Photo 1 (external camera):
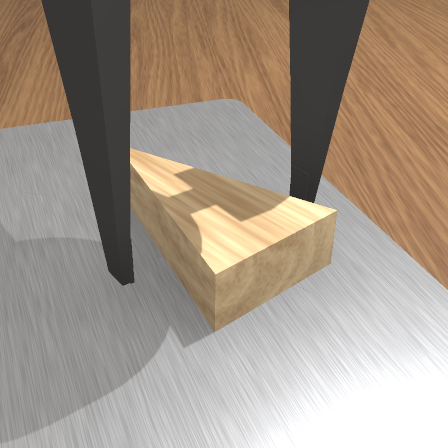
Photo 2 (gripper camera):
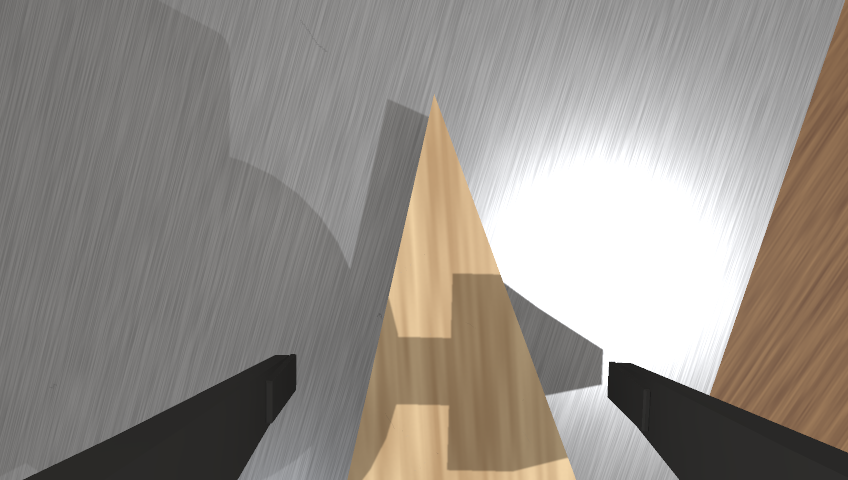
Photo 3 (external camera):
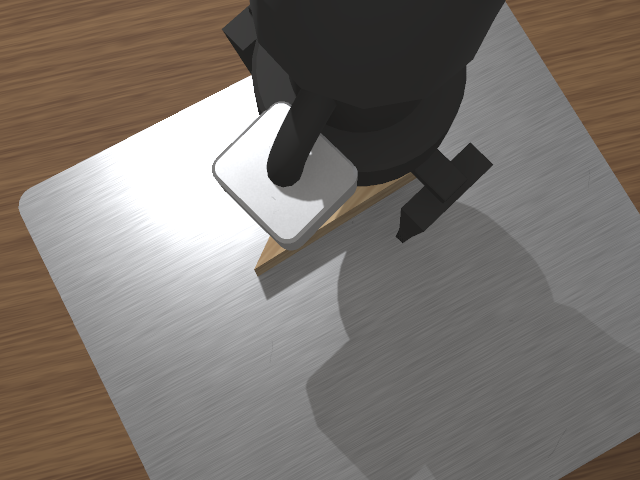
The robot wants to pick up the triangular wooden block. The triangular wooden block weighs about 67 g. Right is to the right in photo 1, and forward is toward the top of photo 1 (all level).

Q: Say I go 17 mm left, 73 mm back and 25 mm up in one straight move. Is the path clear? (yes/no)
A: no
